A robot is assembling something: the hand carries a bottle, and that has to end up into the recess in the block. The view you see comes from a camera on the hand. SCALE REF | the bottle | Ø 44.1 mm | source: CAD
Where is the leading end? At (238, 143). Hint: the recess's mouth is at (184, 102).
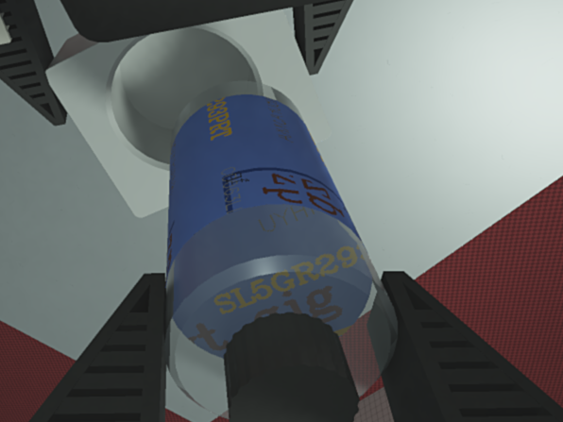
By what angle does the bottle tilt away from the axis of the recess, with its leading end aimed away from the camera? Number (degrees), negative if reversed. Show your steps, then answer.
If it were straight, the bottle would be seen about 26° from end-on
It's seen about 26° from end-on
Its back end leans 26 - 26 = 0°
Final answer: 0
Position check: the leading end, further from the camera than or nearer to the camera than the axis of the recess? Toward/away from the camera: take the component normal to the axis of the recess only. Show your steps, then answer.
Leading end at (238, 143), recess at (184, 102)
Gap along the axis ≈ 25.1 mm
Pushed straight in, it lands at (232, 113)
Its miss has a component of 15.8 px further from the camera
Scale that way ≈ 2.58 px/mm
Offset = 15.8 / 2.58 = 6.1 mm
Final answer: further
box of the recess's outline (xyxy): [111, 28, 258, 168]
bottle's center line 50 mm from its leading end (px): (256, 230)
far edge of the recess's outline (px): (192, 167)
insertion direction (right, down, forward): [-0.02, -0.51, 0.86]
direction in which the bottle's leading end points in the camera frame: [-0.03, -0.51, 0.86]
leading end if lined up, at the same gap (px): (184, 131)
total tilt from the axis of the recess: 0 degrees
